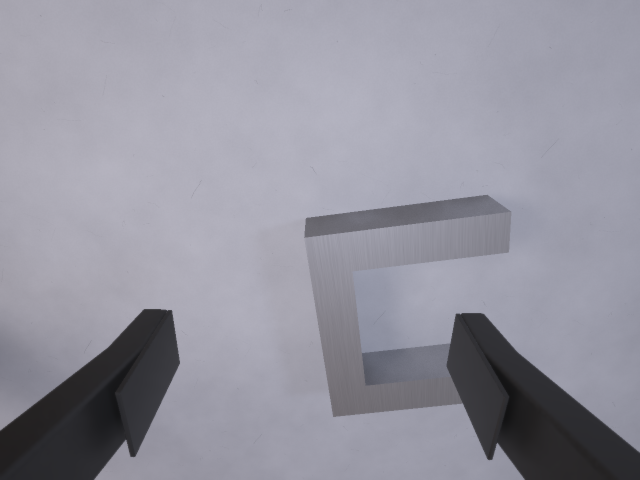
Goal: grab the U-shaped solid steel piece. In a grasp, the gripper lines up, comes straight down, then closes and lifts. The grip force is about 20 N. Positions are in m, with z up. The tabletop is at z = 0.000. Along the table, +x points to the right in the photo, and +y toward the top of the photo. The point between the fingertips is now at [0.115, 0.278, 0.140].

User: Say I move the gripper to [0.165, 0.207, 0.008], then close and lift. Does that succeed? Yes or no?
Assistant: No
